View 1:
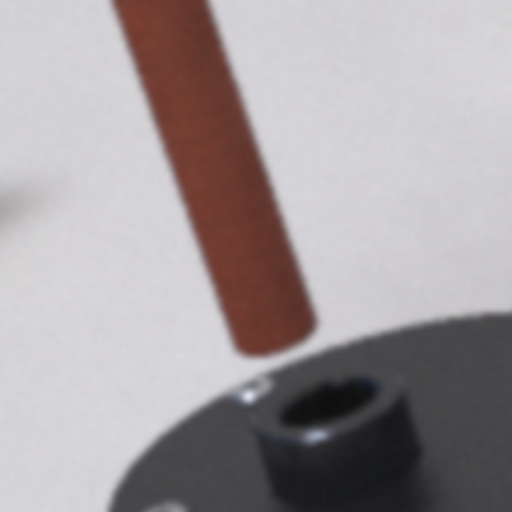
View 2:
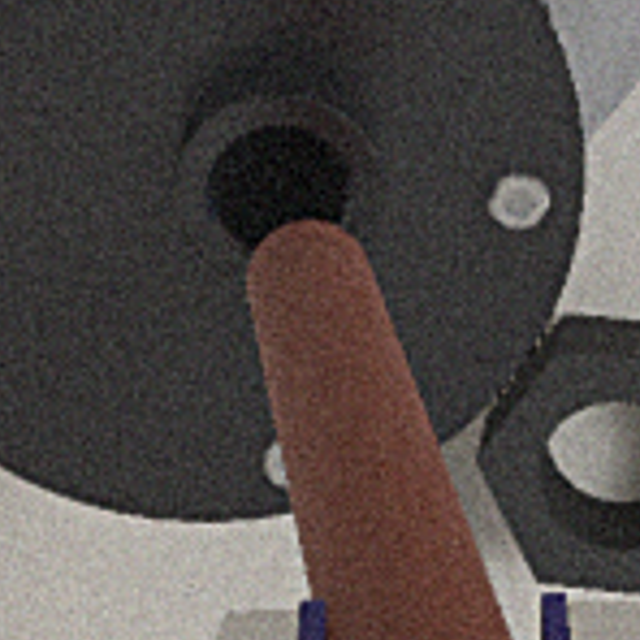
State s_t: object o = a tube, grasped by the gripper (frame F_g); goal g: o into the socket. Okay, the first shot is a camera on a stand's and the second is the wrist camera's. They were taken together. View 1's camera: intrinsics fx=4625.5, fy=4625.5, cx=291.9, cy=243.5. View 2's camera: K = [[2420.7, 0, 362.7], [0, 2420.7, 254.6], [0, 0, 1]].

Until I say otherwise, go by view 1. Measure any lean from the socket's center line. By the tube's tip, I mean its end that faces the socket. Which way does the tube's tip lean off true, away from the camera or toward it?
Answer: Away
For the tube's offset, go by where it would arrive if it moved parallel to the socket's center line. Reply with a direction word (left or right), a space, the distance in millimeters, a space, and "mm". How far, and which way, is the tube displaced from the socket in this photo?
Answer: left 4.2 mm
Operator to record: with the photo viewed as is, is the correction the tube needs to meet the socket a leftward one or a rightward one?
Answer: Rightward
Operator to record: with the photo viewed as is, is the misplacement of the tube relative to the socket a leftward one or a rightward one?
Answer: Leftward
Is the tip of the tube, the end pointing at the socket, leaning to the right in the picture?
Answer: Yes
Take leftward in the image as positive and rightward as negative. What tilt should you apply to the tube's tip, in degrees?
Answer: 2°
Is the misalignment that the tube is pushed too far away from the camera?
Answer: Yes
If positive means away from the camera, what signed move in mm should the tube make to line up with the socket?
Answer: -4.6 mm
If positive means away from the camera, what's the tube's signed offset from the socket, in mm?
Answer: +4.6 mm
